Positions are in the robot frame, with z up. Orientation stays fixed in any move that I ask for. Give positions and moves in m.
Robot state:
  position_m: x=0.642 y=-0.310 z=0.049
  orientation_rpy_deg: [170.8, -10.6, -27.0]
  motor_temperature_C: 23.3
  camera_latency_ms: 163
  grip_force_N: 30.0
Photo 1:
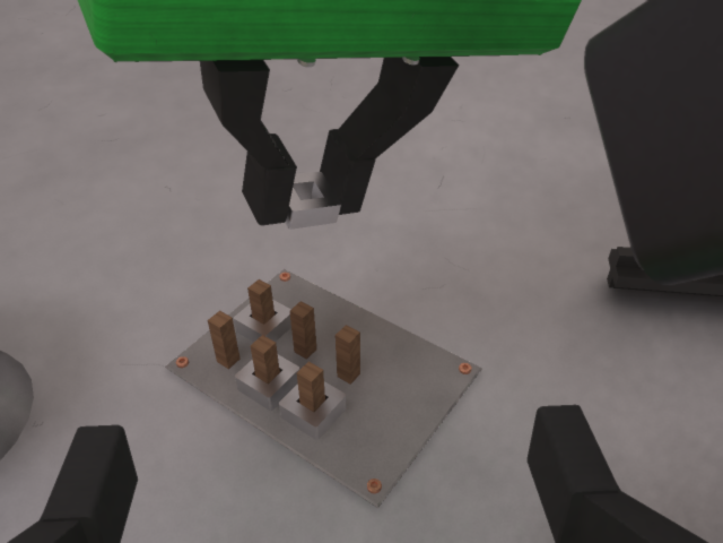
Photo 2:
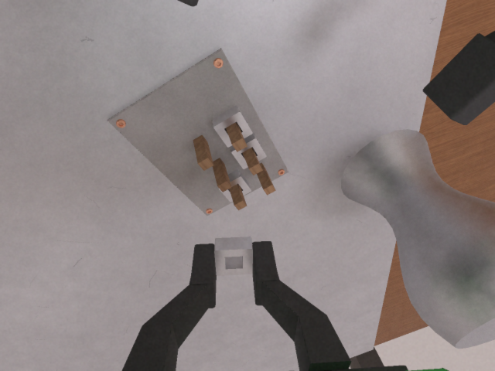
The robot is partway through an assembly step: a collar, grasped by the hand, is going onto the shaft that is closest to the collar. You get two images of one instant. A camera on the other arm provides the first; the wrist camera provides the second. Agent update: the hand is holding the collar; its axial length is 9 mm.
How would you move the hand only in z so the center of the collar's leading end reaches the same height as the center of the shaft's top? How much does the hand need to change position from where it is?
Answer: x=0.000 y=0.000 z=-0.049
